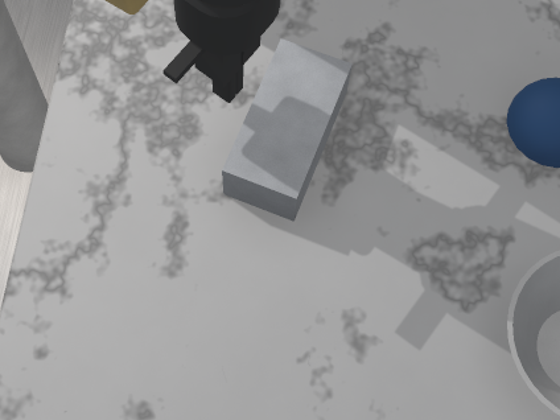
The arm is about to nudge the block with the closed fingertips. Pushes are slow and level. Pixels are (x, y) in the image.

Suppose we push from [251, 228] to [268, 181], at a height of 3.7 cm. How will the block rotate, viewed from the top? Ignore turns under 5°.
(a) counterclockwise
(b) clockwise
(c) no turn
c
